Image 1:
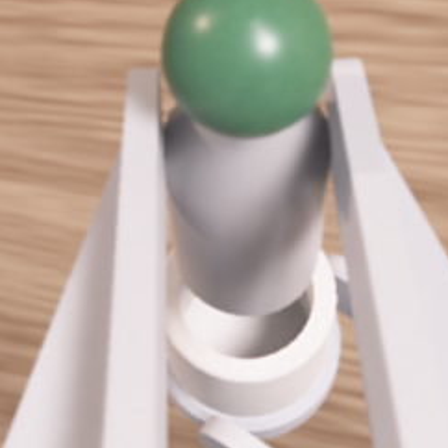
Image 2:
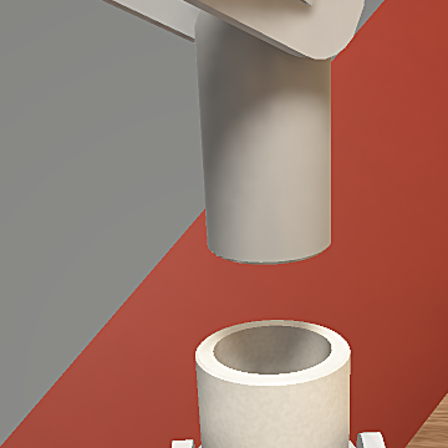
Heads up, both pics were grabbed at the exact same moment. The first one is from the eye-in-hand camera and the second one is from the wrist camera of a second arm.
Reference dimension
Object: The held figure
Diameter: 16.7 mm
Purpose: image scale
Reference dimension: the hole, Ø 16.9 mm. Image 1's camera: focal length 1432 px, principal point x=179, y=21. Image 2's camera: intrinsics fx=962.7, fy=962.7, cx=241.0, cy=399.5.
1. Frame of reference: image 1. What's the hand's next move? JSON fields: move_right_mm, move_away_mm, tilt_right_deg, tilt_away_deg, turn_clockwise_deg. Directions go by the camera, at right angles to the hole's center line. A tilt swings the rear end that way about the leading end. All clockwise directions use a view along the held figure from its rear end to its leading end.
{"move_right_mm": 0.0, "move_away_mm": 0.0, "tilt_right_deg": 0, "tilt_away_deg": 0, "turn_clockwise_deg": 0}
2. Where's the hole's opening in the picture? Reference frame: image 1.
x=246, y=292
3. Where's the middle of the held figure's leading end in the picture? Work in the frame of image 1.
x=246, y=247
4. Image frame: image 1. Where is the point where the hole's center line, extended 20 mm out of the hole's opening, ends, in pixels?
x=246, y=232
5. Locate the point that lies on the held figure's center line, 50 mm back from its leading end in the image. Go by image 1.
x=246, y=33
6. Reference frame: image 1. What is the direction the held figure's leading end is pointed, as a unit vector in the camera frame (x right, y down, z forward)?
[0.04, 0.50, 0.87]
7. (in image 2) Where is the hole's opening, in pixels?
x=272, y=348
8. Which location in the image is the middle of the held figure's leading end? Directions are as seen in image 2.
x=269, y=245
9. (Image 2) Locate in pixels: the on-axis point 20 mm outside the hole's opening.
x=268, y=211
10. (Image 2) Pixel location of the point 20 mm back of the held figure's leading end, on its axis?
x=264, y=91
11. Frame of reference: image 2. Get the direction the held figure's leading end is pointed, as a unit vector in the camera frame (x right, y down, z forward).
[0.04, 0.89, 0.46]
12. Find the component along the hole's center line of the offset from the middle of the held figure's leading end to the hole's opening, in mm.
15.3 mm
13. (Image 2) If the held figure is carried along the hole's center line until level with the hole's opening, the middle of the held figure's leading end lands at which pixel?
x=272, y=348
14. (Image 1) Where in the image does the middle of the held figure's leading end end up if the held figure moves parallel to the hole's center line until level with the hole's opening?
x=246, y=292
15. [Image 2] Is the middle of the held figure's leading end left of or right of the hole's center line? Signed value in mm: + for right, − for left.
0.0
